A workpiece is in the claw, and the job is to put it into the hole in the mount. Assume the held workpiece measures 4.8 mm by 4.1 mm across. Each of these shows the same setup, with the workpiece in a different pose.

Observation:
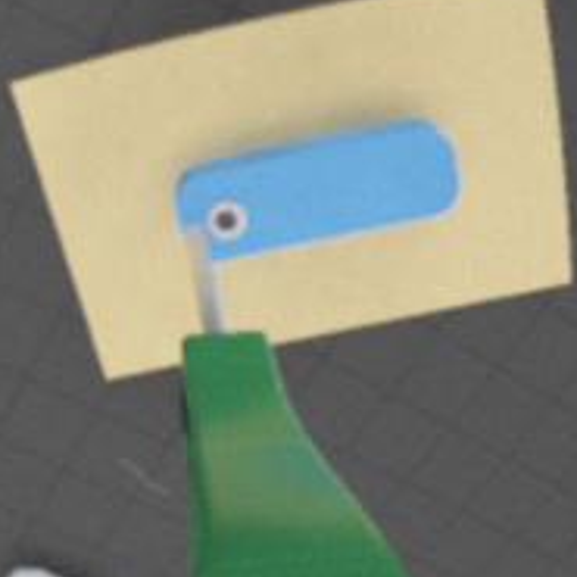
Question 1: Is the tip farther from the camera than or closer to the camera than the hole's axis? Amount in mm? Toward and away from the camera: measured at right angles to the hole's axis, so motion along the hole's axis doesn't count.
Farther, 0.6 mm
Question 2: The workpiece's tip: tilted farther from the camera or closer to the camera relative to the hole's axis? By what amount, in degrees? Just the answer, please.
Closer, 9°
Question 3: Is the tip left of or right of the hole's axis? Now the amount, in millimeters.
Left, 7.6 mm

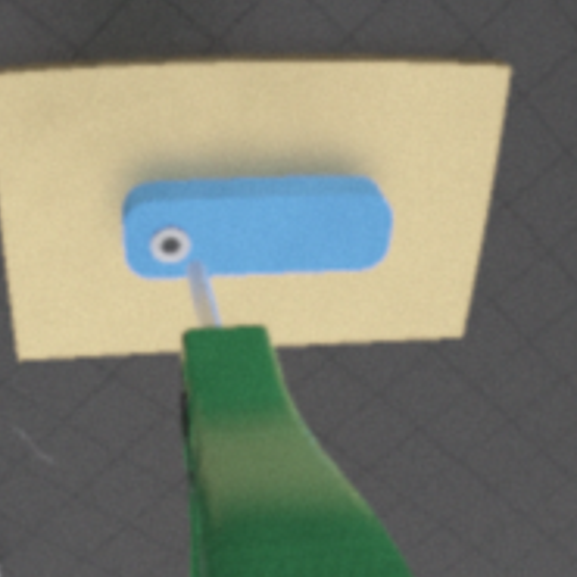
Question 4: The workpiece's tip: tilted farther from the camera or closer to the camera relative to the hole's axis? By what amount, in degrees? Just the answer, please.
Farther, 8°
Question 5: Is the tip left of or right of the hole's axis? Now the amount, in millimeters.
Right, 4.9 mm

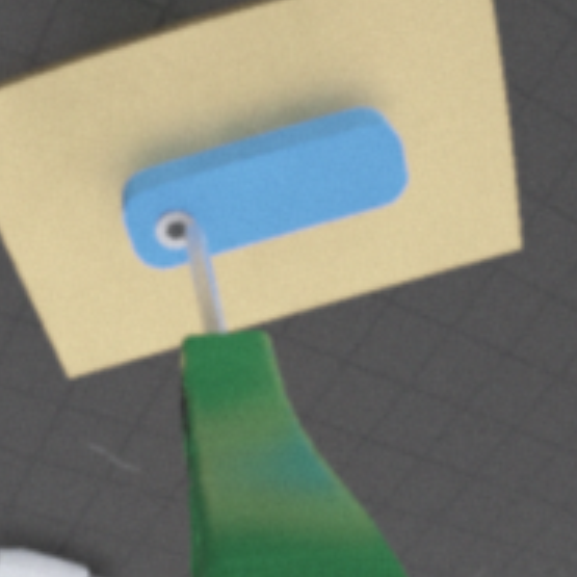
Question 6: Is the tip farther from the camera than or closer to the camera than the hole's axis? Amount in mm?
Closer, 0.3 mm
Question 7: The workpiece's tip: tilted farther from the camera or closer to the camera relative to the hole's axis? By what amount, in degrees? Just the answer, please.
0°
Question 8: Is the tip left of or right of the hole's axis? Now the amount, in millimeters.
Right, 3.8 mm
